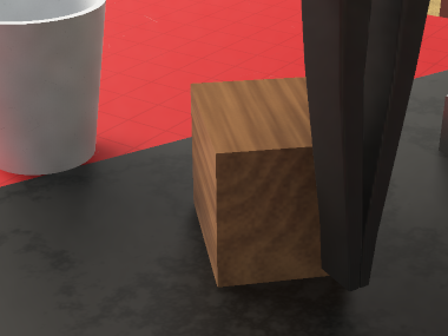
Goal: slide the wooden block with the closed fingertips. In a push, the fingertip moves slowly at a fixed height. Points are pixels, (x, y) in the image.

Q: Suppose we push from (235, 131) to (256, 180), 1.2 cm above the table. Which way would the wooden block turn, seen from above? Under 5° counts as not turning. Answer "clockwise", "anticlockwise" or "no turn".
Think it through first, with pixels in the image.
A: In the image, it goes mostly down.
The center of mass is at (268, 175). Projected to the push's height, it's at (267, 209).
The push's line passes through the center of mass.
Pushing down, through the center of mass, slides it with almost no turn.
Answer: no turn
